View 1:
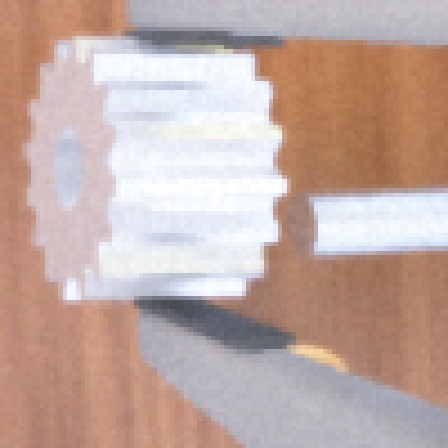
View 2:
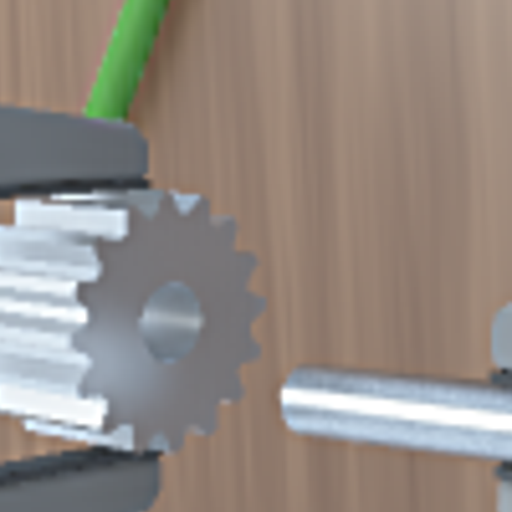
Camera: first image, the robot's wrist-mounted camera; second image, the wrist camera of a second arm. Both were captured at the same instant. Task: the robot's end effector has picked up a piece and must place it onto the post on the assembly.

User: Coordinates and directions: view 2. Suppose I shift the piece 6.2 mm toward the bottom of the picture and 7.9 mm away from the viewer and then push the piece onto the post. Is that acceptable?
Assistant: Yes. It's already straight, so go ahead.
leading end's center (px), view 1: (224, 167)
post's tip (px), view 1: (301, 225)
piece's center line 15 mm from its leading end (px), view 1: (92, 167)
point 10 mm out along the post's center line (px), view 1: (220, 229)
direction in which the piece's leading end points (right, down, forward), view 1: [0.95, 0.04, 0.31]
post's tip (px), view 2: (307, 398)
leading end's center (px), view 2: (171, 322)
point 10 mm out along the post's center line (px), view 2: (237, 390)
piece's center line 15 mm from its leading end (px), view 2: (78, 309)
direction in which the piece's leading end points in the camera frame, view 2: [0.73, 0.01, -0.68]
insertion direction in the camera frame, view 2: [0.73, -0.02, -0.68]
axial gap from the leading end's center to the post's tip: 12.6 mm
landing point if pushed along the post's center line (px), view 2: (258, 330)
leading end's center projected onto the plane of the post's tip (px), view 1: (330, 162)
